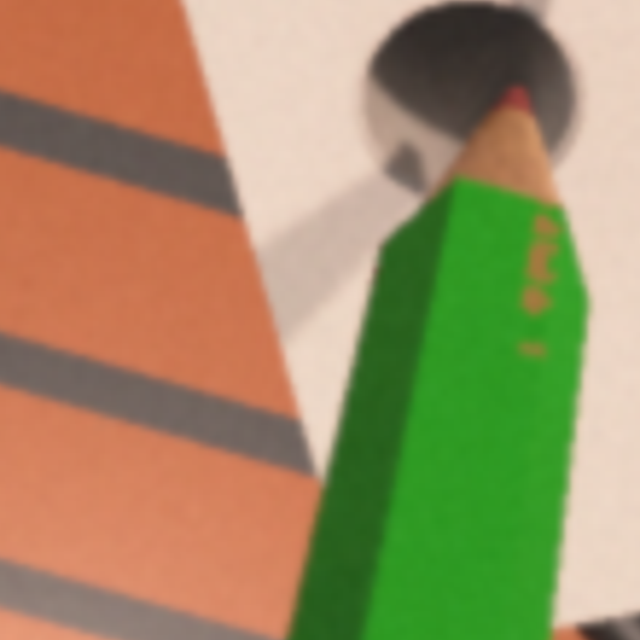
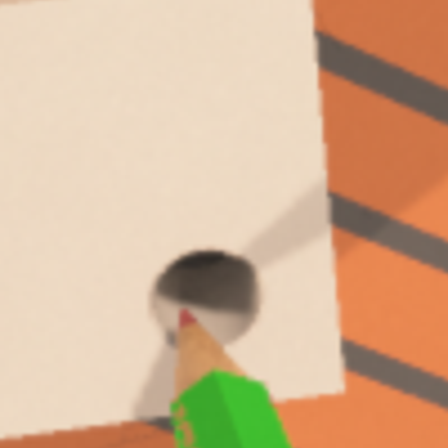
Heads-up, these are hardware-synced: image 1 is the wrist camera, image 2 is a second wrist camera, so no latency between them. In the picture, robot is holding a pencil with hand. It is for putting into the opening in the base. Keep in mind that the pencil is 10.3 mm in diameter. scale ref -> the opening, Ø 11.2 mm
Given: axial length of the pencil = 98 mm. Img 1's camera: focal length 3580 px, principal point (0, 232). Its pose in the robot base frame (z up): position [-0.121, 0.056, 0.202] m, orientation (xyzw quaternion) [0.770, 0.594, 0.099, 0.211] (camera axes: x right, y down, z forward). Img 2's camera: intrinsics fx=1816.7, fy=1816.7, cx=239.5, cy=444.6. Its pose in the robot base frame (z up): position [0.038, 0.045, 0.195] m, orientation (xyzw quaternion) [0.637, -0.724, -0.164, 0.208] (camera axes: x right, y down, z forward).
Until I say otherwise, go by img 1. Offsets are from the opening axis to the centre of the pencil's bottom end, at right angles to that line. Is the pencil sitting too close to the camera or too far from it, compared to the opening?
Too close
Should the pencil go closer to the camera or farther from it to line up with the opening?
Farther
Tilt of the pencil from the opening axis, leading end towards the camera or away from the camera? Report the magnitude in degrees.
1 deg away
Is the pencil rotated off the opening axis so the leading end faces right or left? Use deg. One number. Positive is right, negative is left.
6
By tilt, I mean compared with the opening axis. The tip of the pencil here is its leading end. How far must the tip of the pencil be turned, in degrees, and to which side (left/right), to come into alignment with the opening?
6 degrees, left
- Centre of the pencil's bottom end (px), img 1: (516, 94)
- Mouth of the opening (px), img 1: (468, 100)
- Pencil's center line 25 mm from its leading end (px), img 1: (478, 311)
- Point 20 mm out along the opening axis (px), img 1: (476, 271)
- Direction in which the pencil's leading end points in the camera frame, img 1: [0.20, -0.43, 0.88]
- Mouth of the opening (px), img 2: (207, 302)
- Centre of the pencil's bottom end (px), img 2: (183, 313)
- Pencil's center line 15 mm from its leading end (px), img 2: (209, 385)
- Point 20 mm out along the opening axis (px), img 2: (224, 396)
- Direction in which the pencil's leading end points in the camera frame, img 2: [-0.19, -0.51, 0.84]
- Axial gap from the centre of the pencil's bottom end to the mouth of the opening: 1.2 mm
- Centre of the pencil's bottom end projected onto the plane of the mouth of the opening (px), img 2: (183, 308)
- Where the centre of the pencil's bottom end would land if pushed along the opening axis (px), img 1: (515, 85)
